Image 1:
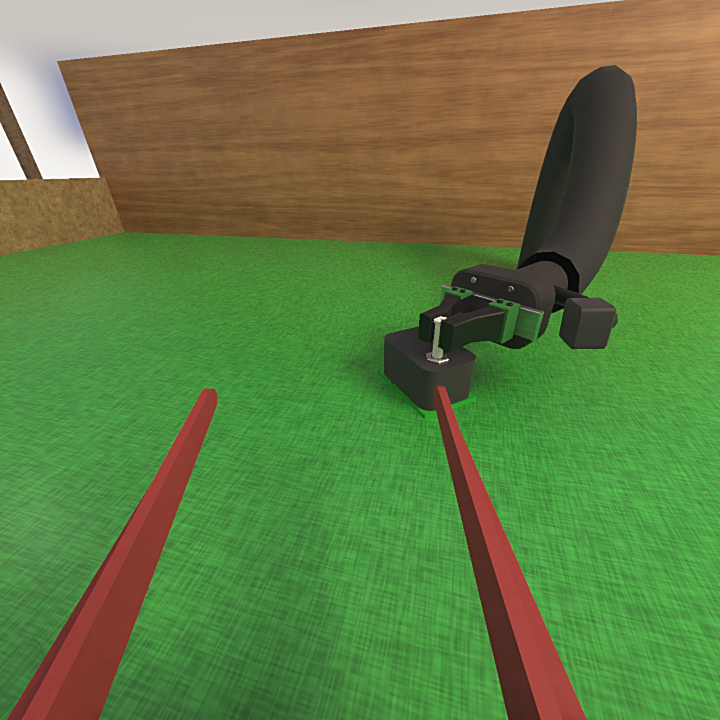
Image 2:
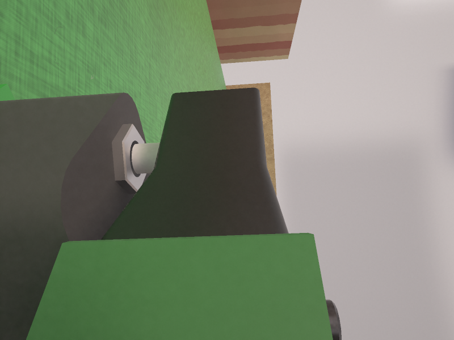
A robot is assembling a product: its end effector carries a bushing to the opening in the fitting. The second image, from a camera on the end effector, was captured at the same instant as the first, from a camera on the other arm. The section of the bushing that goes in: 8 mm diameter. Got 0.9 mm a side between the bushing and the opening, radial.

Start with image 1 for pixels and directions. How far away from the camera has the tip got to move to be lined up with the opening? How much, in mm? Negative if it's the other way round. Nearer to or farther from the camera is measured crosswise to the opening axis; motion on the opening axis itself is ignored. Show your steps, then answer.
Image 1: tip at (437, 356), opening at (437, 356)
Image 2: tip at (137, 158), opening at (136, 158)
Let g be the gap along the axis, d the offset away from image 1's camera, and s the offset to the right in image 1
s ≈ 0.0 mm
In image 1 it looks 0.1 mm out along the axis: 0.88 g + 0.48 d = 0.1
In image 2 it looks 0.0 mm across the axis (down is positive): 0.99 d - 0.14 s = 0.0
Solving: g = 0.1 mm, d = 0.0 mm
Answer: 0.0

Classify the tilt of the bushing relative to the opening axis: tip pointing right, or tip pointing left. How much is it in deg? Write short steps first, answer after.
Tip at (437, 356)
30 mm back along its center line: (441, 320)
If it were straight, that would be at (441, 320)
The difference has a component of 0.0 px left
At about 1.39 px/mm, that's 0.0 / 1.39 = 0.0 mm
Its tail end leans asin(0.0 / 30) = 0° that way
Answer: 0°
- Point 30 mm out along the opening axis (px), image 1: (441, 320)
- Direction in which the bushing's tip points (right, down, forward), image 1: [0.01, 0.86, 0.51]
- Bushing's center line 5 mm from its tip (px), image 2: (155, 157)
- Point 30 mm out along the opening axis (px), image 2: (249, 152)
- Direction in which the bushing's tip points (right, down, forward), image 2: [-1.00, 0.05, 0.07]
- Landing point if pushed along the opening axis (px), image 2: (136, 158)
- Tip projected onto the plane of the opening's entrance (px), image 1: (437, 356)
